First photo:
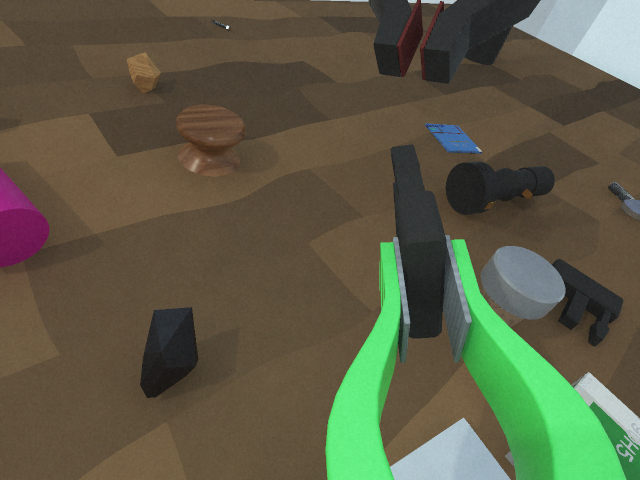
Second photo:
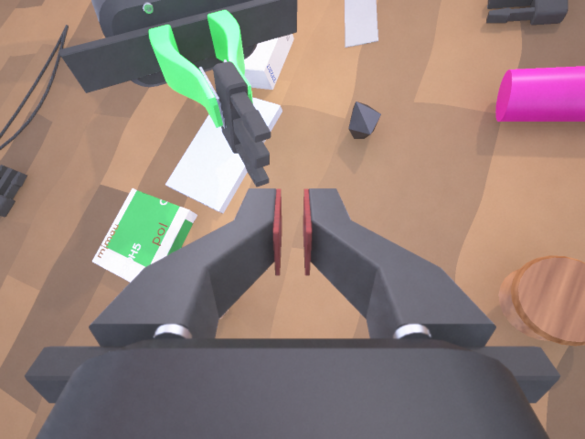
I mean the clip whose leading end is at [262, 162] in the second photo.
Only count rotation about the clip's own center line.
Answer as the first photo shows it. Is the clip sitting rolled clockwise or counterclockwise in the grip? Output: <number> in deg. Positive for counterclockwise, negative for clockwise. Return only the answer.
5
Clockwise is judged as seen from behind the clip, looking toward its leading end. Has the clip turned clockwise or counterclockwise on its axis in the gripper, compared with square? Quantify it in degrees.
5° counterclockwise
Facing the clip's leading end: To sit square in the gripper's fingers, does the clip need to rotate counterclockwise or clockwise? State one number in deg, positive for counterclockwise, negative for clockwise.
5
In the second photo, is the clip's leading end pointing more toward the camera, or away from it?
toward
